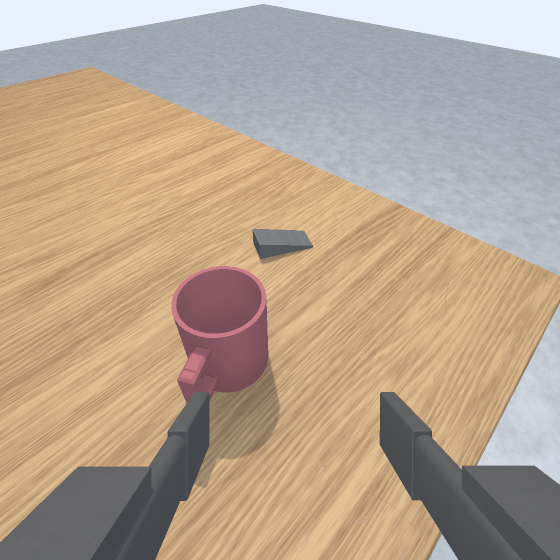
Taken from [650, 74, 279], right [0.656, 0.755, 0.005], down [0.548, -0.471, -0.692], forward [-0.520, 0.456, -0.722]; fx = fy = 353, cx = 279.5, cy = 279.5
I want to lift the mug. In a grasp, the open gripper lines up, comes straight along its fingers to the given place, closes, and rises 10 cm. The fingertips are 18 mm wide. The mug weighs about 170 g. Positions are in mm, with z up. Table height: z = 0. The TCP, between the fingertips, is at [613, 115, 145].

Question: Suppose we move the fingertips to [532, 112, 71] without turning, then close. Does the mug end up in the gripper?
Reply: No

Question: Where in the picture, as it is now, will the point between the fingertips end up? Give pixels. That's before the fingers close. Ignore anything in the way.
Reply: [203, 373]

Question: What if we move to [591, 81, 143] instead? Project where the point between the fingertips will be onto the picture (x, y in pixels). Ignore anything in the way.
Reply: [190, 435]

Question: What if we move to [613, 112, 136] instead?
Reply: [289, 431]
